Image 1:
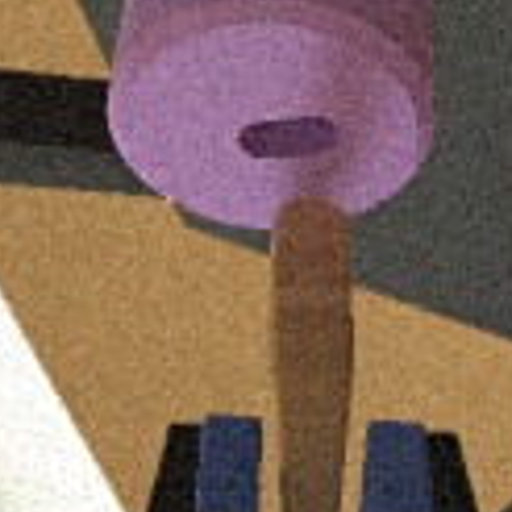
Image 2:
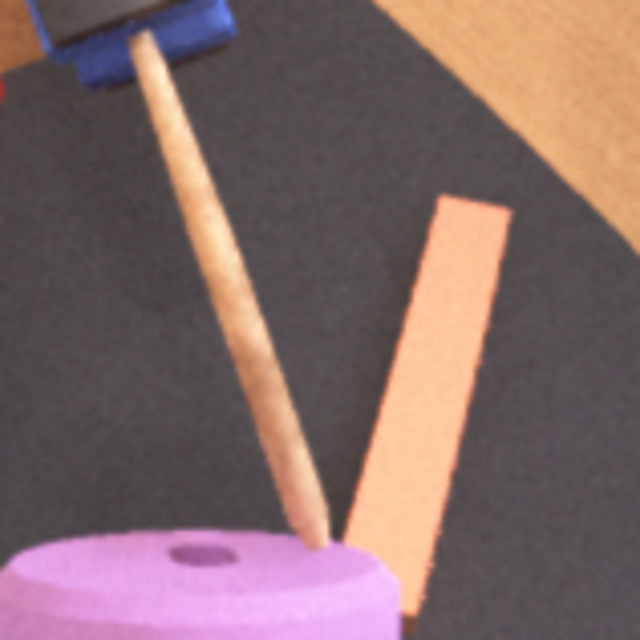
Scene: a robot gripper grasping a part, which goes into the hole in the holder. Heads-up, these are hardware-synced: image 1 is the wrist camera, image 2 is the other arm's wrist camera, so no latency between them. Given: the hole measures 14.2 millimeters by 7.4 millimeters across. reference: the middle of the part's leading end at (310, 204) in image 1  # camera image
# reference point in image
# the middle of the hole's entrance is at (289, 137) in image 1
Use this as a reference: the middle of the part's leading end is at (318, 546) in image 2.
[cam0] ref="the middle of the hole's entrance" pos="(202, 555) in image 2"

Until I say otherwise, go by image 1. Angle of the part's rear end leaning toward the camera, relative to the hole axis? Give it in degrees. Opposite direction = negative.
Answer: 19
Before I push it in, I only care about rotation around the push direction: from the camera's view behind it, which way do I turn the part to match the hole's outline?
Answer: Counterclockwise
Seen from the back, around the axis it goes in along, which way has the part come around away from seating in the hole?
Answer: Clockwise
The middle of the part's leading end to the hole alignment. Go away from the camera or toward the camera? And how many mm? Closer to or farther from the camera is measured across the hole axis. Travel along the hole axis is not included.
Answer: Toward, 12.7 mm
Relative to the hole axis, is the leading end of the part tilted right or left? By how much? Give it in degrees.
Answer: Left, 1°
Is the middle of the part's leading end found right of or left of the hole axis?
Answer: Right
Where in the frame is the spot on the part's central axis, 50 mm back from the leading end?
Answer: (310, 423)
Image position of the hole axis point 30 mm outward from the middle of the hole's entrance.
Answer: (279, 314)
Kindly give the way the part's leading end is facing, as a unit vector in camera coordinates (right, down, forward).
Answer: [0.01, -0.56, 0.83]
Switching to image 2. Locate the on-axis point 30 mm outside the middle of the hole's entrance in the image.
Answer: (201, 283)
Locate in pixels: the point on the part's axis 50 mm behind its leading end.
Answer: (172, 127)
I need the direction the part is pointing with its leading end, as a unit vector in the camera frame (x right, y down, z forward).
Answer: [0.33, 0.94, 0.10]
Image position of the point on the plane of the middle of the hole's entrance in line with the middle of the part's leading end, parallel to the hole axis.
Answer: (318, 552)
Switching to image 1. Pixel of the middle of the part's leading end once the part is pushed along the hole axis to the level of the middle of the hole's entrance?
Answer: (310, 200)
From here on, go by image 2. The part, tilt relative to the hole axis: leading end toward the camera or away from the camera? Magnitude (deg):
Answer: Toward, 3°
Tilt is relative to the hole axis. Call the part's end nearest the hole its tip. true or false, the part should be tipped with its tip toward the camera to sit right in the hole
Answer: false
